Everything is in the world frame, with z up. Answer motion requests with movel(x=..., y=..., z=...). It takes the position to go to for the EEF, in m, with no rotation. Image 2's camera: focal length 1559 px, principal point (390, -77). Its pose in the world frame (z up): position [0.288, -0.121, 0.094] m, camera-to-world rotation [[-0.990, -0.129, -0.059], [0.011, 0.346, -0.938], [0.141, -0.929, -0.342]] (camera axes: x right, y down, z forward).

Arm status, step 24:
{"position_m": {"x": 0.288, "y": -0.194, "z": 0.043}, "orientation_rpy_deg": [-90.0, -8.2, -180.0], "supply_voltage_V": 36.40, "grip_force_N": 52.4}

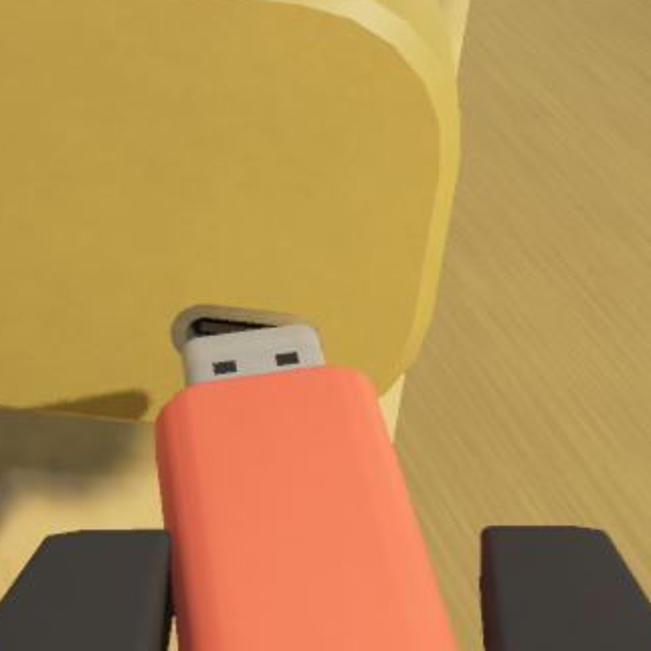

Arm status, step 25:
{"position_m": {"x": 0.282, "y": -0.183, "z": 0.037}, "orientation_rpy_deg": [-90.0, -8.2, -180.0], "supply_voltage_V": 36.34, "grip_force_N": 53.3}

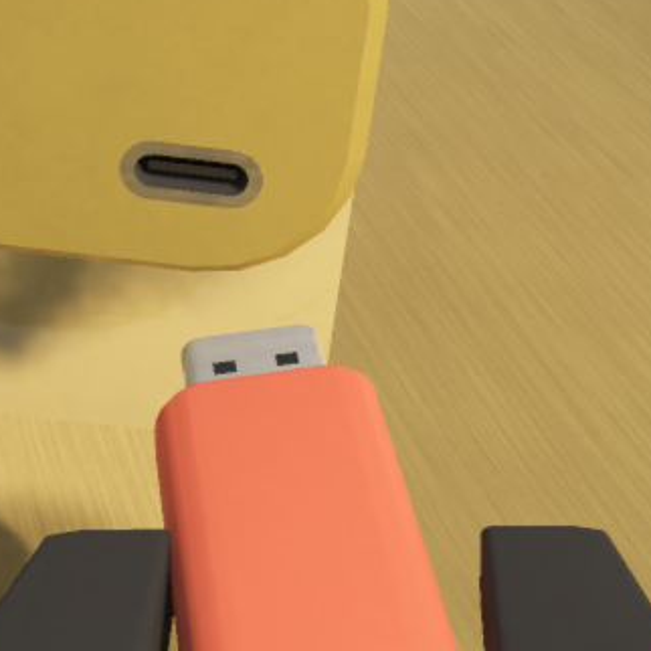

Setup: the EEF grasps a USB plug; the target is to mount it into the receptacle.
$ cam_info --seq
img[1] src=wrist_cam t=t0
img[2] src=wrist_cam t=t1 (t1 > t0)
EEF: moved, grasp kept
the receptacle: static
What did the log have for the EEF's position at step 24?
{"x": 0.288, "y": -0.194, "z": 0.043}
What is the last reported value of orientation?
[-90.0, -8.2, -180.0]
